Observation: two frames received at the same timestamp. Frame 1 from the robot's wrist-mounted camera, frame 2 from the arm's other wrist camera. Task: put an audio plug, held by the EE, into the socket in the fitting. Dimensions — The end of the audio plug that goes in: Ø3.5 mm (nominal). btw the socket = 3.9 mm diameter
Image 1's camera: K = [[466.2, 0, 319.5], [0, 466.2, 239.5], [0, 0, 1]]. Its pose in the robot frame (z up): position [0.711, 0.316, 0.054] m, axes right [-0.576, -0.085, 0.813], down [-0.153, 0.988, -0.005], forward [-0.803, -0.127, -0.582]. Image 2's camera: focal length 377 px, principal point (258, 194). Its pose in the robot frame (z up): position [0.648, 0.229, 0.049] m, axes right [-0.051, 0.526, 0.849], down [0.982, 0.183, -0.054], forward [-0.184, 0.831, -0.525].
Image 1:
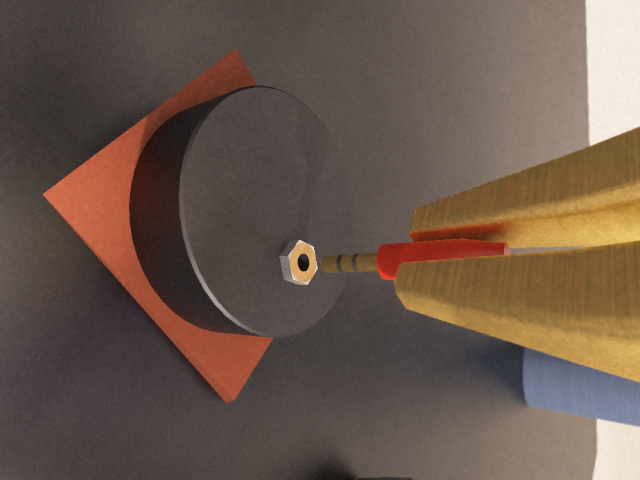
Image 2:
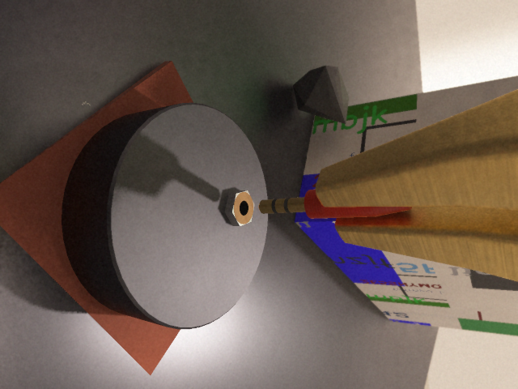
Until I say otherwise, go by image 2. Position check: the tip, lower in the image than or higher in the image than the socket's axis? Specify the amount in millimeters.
higher, 0.4 mm

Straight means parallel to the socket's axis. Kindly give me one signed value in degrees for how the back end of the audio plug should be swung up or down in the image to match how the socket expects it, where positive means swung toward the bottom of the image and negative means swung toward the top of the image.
+3°

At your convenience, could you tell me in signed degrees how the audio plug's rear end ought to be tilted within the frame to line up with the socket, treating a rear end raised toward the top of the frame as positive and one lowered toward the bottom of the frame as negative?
-3°

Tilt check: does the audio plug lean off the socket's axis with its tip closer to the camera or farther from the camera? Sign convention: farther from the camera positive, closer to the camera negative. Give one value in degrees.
0
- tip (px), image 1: (323, 264)
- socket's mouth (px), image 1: (303, 262)
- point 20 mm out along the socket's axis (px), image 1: (385, 258)
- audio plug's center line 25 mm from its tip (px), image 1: (442, 259)
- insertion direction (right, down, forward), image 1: [-0.78, 0.06, 0.62]
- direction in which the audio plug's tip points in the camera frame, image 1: [-0.82, 0.06, 0.57]
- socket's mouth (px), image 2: (243, 208)
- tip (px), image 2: (261, 206)
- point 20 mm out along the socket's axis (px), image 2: (313, 209)
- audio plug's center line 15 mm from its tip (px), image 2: (314, 203)
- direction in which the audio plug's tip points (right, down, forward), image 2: [-0.82, 0.06, 0.57]
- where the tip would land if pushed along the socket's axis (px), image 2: (245, 206)
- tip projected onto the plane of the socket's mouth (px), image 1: (304, 264)
